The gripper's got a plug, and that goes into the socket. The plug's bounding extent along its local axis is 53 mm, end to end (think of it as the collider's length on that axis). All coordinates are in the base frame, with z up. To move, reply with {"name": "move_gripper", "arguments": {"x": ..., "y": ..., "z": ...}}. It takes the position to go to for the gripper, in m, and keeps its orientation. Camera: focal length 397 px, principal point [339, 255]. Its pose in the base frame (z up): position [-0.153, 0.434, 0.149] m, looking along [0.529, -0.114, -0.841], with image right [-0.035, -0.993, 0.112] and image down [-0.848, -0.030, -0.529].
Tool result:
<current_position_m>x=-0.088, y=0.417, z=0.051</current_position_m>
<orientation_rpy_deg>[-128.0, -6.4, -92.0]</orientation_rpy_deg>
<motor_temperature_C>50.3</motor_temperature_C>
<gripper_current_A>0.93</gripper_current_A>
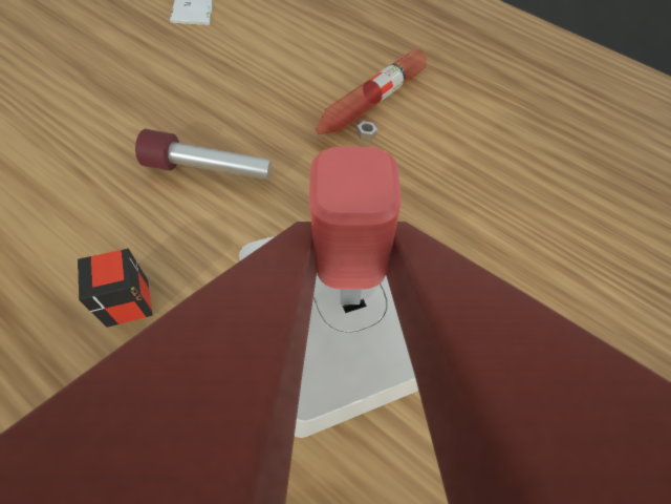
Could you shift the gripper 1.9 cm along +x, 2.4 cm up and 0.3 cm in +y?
{"name": "move_gripper", "arguments": {"x": -0.069, "y": 0.420, "z": 0.075}}

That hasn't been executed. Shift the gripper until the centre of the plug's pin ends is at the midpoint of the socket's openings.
{"name": "move_gripper", "arguments": {"x": -0.089, "y": 0.418, "z": 0.049}}
